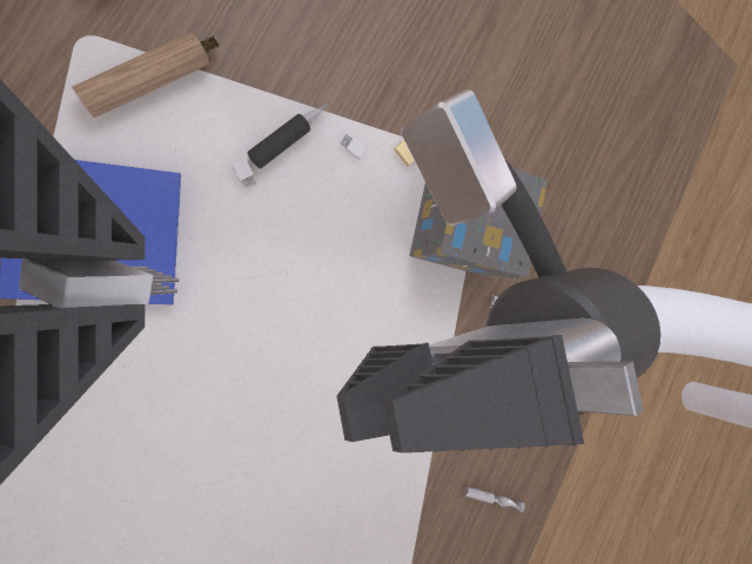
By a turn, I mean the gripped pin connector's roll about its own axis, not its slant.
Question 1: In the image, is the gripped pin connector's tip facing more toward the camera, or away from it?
Away
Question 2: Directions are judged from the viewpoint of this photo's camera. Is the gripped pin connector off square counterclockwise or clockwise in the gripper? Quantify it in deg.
16° clockwise
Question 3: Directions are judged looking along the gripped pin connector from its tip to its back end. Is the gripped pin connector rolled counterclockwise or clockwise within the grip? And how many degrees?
16° counterclockwise
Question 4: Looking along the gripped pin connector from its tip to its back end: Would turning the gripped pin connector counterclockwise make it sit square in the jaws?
No
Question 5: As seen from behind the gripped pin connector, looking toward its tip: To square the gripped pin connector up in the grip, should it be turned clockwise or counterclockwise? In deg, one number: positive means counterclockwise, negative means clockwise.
16
